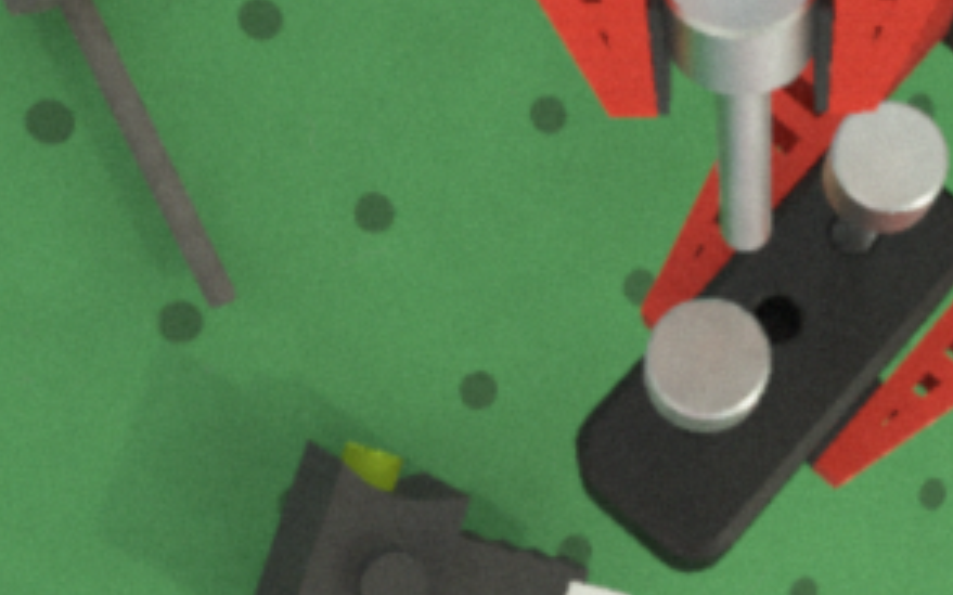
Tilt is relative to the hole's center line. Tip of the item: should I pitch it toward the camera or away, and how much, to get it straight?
Away, 12.7°

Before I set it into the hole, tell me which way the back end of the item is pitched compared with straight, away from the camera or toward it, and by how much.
Away from the camera by 12.7°

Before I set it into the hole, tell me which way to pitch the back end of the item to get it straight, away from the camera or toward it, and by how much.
Toward the camera by 12.7°

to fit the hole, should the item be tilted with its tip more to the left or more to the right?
left

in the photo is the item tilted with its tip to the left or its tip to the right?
right

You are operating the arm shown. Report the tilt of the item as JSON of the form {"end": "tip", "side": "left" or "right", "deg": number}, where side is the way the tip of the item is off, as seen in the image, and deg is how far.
{"end": "tip", "side": "right", "deg": 9.0}

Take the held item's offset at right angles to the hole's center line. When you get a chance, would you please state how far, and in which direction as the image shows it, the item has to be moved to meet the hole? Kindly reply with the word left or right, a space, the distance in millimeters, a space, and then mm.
right 6.6 mm

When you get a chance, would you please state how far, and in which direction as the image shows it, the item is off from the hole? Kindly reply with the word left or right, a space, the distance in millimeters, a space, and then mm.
left 6.6 mm

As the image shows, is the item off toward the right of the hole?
No
